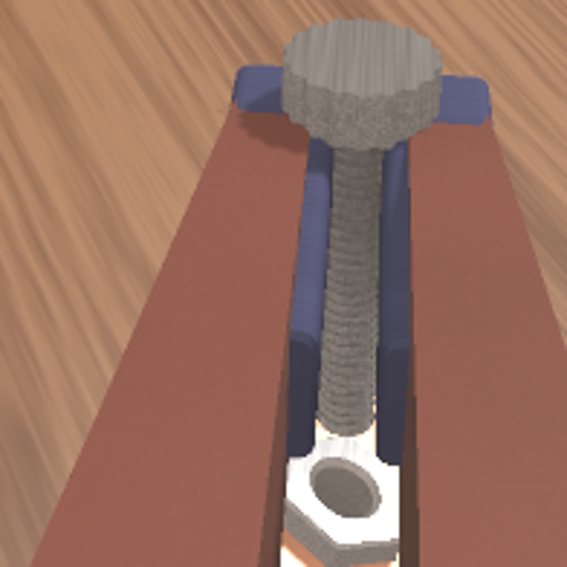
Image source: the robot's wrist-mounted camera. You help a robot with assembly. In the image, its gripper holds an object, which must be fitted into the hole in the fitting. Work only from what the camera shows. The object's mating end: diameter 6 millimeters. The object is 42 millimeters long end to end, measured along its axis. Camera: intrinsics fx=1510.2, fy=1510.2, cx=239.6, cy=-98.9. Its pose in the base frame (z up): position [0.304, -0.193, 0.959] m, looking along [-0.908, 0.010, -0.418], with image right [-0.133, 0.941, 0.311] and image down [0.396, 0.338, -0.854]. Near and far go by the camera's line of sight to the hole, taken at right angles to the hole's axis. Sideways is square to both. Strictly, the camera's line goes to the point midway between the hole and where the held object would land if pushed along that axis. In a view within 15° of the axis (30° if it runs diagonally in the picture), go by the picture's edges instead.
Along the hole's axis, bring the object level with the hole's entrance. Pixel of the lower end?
(310, 491)

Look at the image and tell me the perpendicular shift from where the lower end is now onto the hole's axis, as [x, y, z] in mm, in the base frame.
[-2.2, 3.7, 0.0]

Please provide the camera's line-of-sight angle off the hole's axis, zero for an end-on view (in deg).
47 degrees

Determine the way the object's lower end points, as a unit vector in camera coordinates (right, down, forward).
[-0.01, 0.92, 0.40]

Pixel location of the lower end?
(345, 418)

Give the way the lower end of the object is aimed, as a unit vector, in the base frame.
[0.00, 0.31, -0.95]

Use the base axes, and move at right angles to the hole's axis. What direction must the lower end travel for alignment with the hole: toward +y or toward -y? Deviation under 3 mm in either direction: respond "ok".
+y

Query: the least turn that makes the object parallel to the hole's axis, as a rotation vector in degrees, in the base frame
[-18, 0, 0]

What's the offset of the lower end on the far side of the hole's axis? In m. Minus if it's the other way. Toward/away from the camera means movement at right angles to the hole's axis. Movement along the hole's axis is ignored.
-0.0031

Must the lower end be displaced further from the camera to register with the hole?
Yes

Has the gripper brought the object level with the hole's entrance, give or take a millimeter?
No

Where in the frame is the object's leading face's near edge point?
(336, 437)

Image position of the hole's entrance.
(345, 487)

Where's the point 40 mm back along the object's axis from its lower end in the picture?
(361, 74)

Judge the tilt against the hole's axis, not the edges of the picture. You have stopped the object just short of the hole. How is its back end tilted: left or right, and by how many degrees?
Left, 17°

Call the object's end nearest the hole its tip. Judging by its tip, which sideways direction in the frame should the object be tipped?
Left
